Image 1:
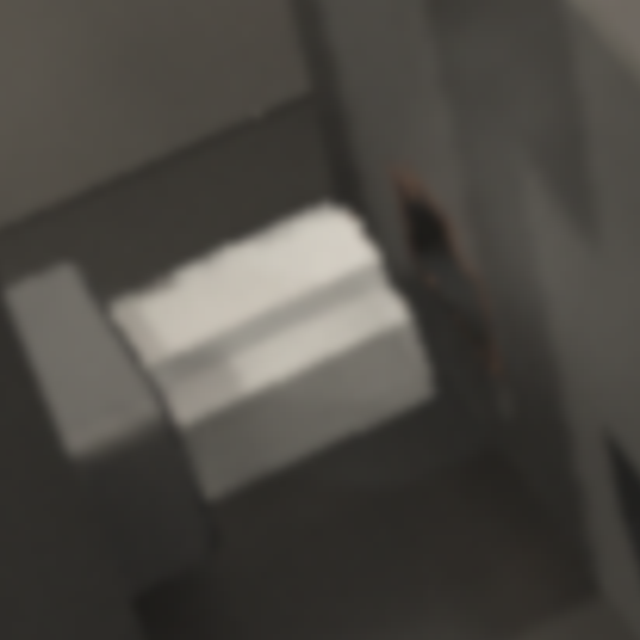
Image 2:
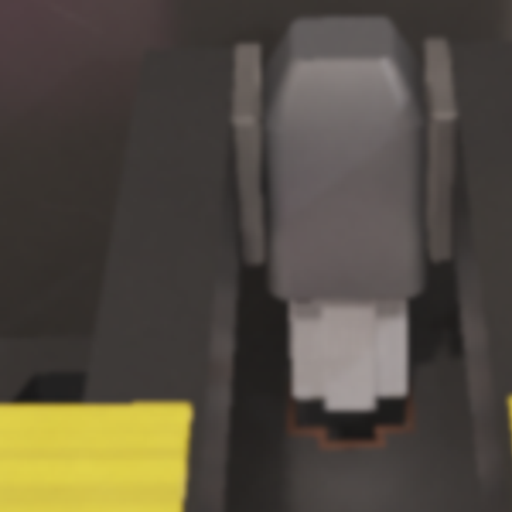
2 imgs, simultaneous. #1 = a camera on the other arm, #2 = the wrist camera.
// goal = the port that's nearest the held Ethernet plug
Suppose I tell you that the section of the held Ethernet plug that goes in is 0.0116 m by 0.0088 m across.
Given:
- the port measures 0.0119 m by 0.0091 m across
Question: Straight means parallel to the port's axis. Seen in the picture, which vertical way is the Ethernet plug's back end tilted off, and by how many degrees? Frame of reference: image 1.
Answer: Down, 2°
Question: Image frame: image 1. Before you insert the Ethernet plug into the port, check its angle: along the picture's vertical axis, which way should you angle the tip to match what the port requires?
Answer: Down
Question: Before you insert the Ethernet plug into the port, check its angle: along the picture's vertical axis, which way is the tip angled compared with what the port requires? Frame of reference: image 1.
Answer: Up
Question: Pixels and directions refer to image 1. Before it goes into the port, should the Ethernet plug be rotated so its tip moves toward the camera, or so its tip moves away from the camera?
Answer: It should be rotated so its tip moves away from the camera.
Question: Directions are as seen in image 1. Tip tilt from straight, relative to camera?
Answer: 2° toward the camera.
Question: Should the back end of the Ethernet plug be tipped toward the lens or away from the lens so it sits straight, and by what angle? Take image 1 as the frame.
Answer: Toward the lens, 2°
